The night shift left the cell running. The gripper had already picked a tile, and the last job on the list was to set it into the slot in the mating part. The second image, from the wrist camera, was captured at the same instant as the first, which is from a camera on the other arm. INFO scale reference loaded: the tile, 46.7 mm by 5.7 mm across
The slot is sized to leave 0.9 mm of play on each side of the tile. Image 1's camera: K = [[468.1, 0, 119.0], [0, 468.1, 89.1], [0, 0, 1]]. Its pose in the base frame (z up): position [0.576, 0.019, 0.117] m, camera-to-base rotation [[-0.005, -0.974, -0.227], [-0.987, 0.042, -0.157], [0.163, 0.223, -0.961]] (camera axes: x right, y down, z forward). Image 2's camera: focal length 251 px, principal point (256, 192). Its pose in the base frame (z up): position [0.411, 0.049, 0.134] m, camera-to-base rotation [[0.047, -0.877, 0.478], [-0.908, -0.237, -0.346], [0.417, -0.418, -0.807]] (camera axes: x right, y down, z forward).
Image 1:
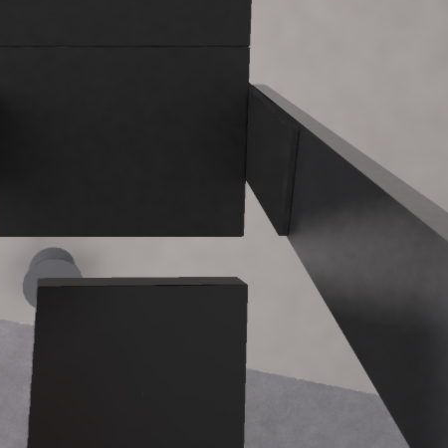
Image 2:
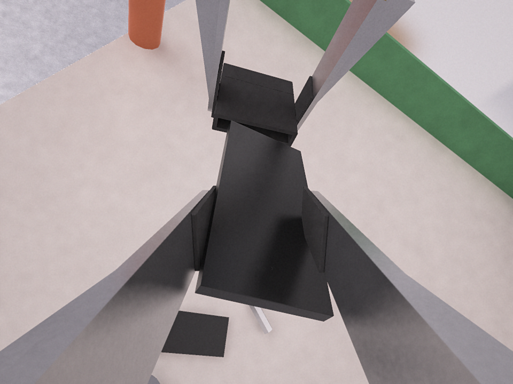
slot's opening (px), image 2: (255, 131)
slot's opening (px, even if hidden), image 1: (119, 224)
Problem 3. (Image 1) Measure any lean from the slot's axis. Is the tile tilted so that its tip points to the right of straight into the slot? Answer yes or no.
yes
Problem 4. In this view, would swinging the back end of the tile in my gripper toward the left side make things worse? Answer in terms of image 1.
Yes
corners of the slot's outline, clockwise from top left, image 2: (218, 117), (292, 135), (288, 143), (216, 127)
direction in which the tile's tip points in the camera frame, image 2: [0.02, -0.68, 0.73]
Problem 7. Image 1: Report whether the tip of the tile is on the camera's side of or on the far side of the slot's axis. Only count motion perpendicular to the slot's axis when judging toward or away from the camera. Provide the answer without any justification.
camera's side
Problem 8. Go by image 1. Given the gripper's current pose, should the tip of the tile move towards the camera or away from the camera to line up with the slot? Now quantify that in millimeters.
4.6 mm away
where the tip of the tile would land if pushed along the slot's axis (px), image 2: (265, 127)
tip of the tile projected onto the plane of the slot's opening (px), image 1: (144, 233)
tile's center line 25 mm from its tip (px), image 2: (265, 164)
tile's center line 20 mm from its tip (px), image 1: (139, 375)
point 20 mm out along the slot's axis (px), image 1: (119, 306)
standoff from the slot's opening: 11.1 mm
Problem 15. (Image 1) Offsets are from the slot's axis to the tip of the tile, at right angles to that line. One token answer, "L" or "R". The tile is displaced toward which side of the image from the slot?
R
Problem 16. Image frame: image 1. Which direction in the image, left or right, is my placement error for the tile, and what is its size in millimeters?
Right, 5.6 mm
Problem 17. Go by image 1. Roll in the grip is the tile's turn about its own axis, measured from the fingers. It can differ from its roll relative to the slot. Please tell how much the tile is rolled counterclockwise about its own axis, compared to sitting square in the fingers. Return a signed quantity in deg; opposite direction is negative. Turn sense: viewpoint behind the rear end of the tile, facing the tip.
-26.4
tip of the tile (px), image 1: (144, 281)
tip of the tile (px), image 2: (265, 139)
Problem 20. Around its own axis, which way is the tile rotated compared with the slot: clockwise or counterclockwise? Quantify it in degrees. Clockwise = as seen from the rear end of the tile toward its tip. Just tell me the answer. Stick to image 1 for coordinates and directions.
10.4° clockwise
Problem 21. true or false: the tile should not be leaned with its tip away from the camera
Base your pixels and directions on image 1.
true
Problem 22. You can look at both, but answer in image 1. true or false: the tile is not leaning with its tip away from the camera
false
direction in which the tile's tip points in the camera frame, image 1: [0.05, -0.99, 0.09]
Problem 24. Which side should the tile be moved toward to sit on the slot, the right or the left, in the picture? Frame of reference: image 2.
left
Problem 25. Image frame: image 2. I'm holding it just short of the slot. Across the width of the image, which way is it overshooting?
To the right.
